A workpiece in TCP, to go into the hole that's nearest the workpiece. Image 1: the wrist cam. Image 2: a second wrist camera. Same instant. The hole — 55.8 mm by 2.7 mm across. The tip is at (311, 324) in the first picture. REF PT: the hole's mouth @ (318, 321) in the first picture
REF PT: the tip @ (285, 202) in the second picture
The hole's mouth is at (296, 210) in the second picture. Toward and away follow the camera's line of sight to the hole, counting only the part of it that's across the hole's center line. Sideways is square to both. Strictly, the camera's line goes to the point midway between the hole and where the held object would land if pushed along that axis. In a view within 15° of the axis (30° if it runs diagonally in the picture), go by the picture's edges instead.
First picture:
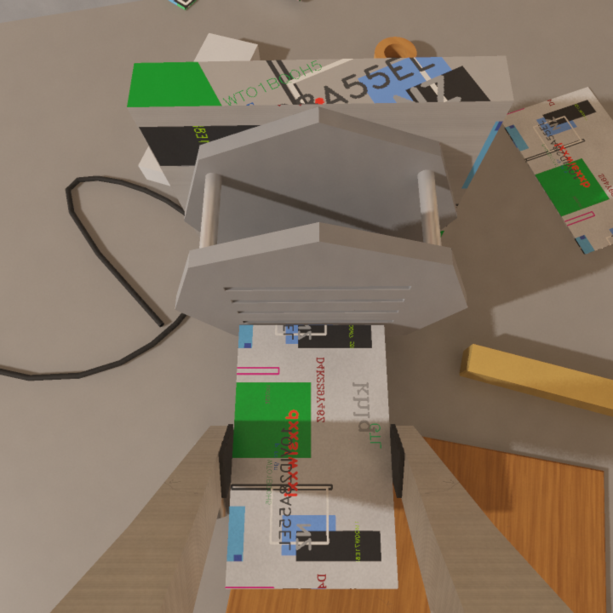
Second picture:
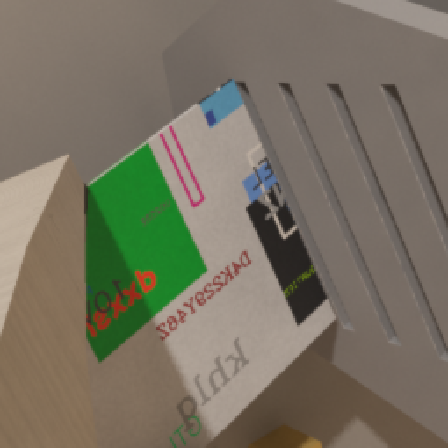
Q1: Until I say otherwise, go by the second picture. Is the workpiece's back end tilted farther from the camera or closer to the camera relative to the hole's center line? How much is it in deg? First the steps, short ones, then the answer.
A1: If it were straight, the workpiece would be seen about 59° from end-on
It's seen about 59° from end-on
Its back end leans 59 - 59 = 0°
Answer: 0°
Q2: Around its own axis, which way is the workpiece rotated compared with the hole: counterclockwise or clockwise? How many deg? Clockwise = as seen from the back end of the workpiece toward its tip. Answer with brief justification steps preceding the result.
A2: Across its tip, its midline runs from (235, 85) to (332, 311)
Matched to the hole, that would run from (233, 85) to (334, 312)
So it's rolled about 1° clockwise
Answer: Clockwise, 1°
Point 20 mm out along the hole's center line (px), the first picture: (318, 375)
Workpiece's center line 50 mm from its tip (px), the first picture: (311, 466)
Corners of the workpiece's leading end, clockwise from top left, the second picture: (233, 85), (237, 85), (334, 312), (330, 311)
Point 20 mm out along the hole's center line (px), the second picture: (223, 273)
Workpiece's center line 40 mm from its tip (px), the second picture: (130, 336)
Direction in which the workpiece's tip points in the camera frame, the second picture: [0.74, -0.49, 0.46]
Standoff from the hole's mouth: 1.0 mm
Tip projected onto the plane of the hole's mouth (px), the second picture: (289, 199)
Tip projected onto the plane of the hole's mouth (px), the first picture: (311, 322)
